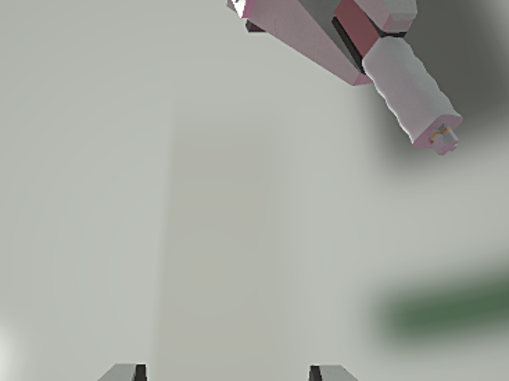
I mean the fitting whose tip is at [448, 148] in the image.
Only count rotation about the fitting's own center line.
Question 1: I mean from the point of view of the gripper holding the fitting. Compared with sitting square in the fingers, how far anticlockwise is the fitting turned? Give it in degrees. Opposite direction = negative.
16
